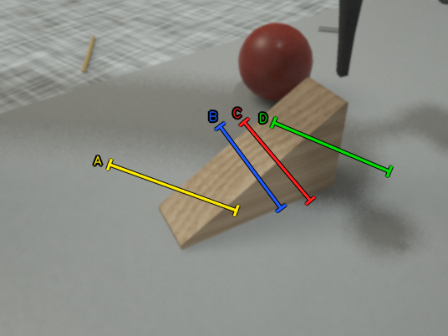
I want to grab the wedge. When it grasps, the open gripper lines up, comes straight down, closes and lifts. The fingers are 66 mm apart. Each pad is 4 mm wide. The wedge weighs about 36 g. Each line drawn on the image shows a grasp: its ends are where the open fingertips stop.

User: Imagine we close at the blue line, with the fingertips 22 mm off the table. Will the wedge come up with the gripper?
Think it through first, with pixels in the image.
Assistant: Open fingertips: (220, 126) and (281, 208)
Way in: clear.
The fingers overlap it by 6 mm from their tips.
Width at the pads: 27 mm
Once gripped, the pads press on it head-on.
Weight: about 36 g
Center of mass: (271, 163), 13 mm horizontally from the middle of where it's gripped
The pads can hold that.
Answer: Yes.
